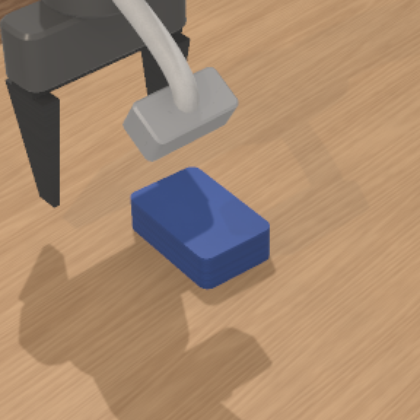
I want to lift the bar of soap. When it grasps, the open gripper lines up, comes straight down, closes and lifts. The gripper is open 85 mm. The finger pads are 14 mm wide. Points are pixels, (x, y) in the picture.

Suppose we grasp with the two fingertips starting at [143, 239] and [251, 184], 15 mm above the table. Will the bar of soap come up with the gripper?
Yes
